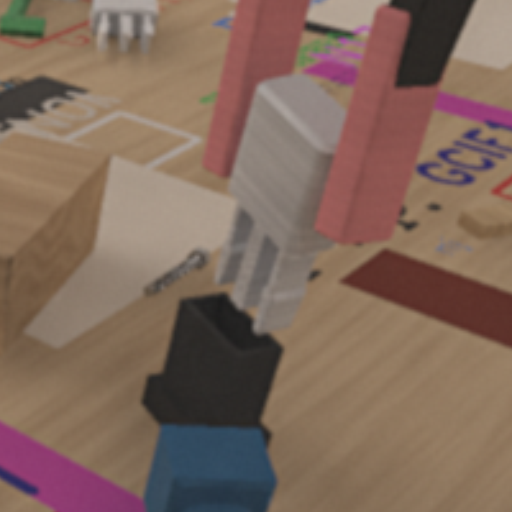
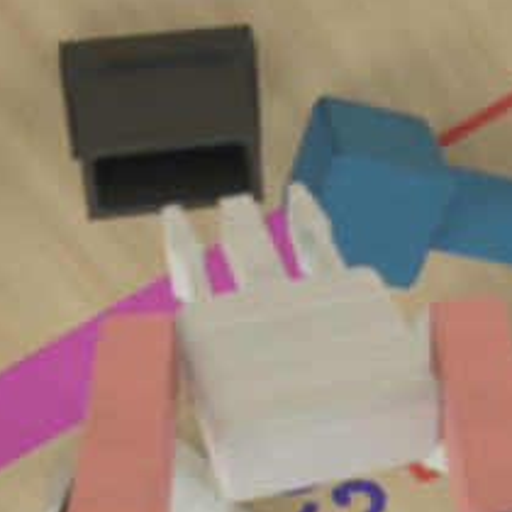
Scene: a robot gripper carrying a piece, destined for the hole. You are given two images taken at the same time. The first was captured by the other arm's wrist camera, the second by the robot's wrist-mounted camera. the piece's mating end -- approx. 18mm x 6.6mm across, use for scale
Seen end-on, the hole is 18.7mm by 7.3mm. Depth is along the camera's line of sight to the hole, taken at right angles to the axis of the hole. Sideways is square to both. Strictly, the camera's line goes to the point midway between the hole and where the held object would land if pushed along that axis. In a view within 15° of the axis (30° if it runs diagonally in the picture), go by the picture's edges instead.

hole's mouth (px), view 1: [230, 322]
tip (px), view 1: [251, 302]
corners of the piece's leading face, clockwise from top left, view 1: [213, 280], [245, 272], [291, 326], [257, 334]
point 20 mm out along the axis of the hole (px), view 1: [257, 227]
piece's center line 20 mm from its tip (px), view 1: [282, 210]
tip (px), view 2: [234, 218]
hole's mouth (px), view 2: [173, 176]
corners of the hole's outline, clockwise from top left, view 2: [90, 157], [249, 140], [253, 194], [97, 211]
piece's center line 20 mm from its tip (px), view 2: [281, 325]
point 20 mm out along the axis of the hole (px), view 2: [186, 267]
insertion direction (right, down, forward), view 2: [-0.14, -0.51, 0.85]
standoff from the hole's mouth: 8.3 mm
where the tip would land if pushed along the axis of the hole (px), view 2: [227, 183]
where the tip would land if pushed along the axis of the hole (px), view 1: [240, 341]
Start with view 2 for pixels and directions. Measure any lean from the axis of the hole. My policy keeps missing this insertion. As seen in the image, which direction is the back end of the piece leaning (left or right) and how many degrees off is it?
Right, 7 degrees
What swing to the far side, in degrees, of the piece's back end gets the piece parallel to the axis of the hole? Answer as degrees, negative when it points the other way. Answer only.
-5
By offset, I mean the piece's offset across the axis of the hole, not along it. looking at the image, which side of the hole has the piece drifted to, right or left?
right
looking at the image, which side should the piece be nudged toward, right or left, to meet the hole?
left
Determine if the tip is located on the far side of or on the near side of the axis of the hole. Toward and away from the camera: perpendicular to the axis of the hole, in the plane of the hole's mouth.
far side
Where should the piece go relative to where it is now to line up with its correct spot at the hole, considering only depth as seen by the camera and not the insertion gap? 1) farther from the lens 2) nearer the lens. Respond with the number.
2
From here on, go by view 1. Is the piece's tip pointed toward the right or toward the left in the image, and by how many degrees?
Toward the left, 2°
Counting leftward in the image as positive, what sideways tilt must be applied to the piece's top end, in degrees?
2°
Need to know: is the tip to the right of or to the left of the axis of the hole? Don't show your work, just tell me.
right
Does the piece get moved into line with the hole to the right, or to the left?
left
